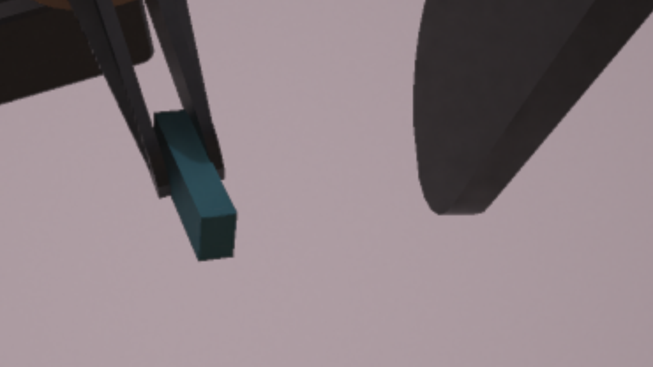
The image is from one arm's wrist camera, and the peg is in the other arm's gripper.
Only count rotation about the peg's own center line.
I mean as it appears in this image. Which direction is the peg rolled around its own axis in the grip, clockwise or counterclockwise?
clockwise

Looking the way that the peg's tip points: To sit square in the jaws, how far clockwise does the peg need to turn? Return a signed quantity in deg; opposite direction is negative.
+13
